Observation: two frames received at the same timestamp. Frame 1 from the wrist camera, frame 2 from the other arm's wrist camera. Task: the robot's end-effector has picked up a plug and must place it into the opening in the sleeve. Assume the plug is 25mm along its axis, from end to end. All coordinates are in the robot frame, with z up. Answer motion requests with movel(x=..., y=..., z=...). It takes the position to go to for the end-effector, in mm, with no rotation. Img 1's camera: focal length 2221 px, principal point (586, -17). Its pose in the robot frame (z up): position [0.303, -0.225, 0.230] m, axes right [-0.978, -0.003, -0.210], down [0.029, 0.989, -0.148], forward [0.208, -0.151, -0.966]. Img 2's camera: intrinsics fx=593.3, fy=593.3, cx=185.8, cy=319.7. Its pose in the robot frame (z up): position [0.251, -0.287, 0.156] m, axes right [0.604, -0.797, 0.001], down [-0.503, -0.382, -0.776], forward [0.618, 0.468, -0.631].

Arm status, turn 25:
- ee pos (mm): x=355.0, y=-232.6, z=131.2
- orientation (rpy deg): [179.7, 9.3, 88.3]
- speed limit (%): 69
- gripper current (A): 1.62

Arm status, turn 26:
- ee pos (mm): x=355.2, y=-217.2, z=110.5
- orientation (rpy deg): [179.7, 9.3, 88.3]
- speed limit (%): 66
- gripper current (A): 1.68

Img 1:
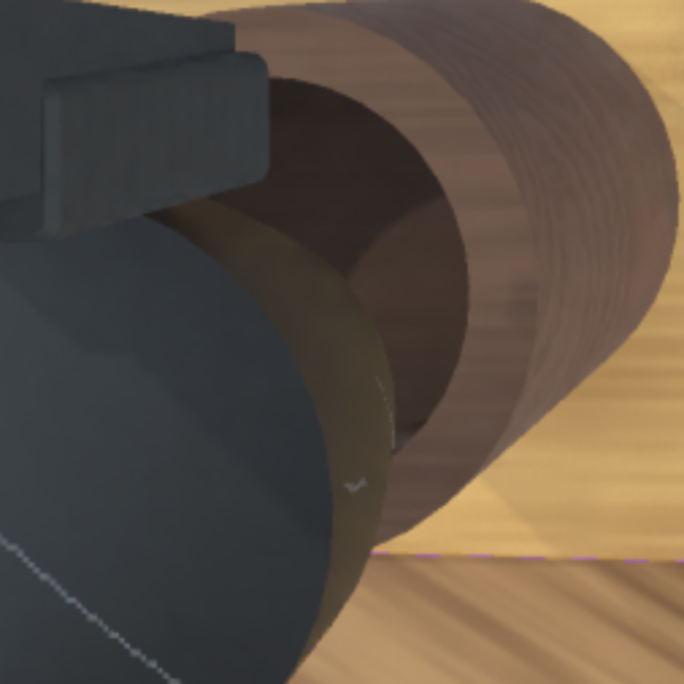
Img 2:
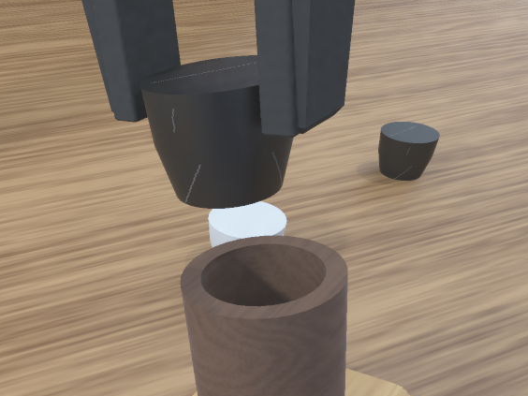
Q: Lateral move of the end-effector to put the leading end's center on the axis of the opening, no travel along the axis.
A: movel(x=360.3, y=-221.2, z=111.2)
